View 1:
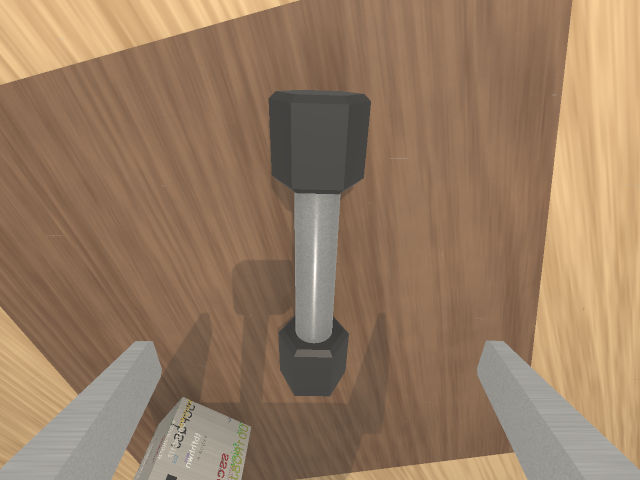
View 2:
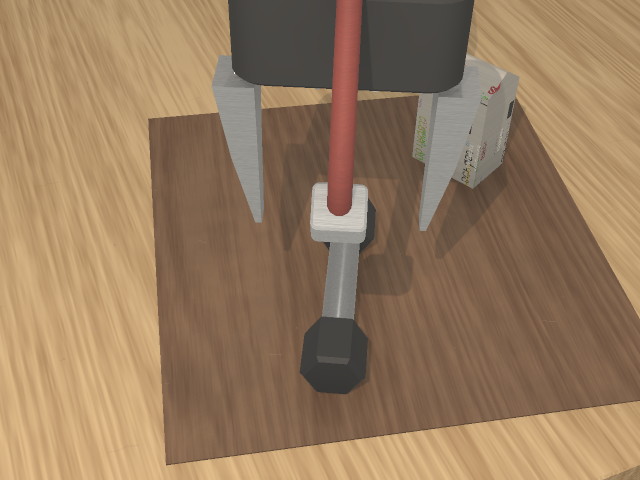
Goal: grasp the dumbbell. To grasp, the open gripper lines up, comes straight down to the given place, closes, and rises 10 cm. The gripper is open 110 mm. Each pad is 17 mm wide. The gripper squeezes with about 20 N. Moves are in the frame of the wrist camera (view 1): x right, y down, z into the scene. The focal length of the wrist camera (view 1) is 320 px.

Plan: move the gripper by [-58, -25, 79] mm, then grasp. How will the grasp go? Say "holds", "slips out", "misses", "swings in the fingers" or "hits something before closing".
hits something before closing

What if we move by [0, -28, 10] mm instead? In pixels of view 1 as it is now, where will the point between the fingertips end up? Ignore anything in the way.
[319, 270]

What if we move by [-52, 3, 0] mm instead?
[167, 364]

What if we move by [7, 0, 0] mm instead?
[341, 355]

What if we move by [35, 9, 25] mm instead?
[404, 355]
